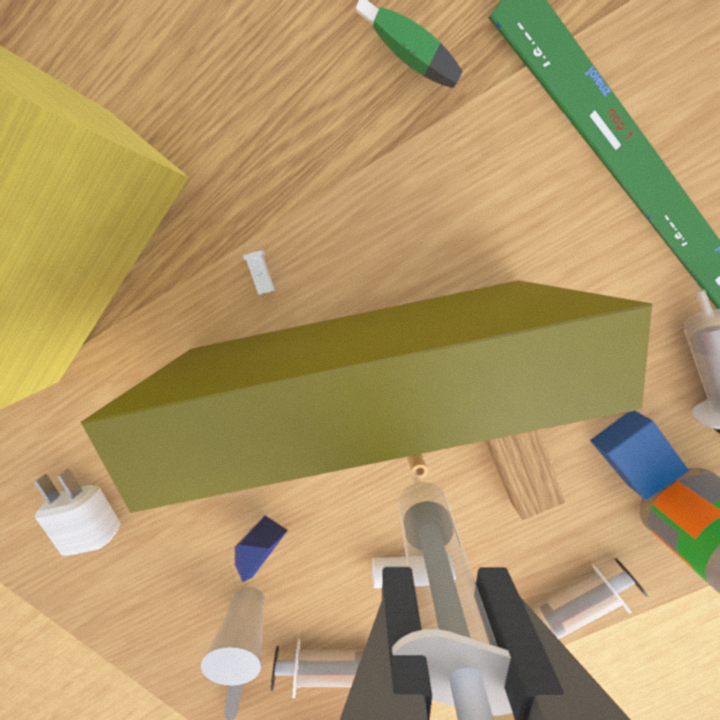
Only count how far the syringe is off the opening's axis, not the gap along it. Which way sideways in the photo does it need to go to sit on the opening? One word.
right

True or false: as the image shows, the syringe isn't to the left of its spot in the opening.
False

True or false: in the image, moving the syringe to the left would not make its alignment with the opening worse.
False

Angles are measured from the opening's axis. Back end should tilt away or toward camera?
away

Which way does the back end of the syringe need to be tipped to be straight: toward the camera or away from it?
The back end needs to be tipped away from the camera.

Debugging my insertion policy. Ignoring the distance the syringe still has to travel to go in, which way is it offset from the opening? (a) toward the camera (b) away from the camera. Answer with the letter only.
a

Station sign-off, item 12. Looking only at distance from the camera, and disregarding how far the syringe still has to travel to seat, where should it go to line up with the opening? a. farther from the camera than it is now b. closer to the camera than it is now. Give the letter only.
a

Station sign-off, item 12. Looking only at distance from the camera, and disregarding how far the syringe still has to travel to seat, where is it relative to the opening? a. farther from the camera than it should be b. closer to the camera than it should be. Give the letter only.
b

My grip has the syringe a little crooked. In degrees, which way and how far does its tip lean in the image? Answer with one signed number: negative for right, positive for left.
-3°

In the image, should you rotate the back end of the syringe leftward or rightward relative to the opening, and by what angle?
Rightward, 3°

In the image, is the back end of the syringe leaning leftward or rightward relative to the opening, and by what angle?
Leftward, 3°
